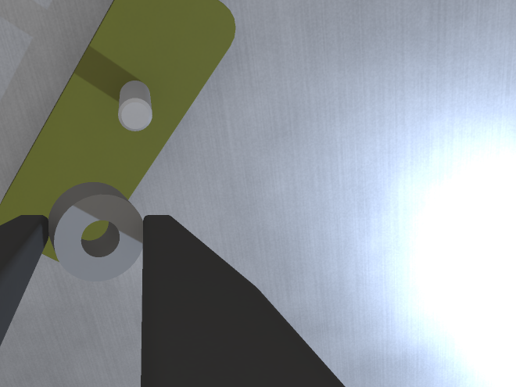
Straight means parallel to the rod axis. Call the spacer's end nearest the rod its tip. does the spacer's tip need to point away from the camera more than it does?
no

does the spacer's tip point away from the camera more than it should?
yes

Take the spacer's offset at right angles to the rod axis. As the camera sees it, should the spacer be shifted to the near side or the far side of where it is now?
the near side

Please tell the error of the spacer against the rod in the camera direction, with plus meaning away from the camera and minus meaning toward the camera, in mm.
+27.6 mm

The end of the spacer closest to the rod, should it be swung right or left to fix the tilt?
It should be swung right.

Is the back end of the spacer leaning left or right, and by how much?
Right, 15°

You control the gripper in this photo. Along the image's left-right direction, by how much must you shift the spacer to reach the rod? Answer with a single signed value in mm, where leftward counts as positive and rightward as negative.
-10.0 mm
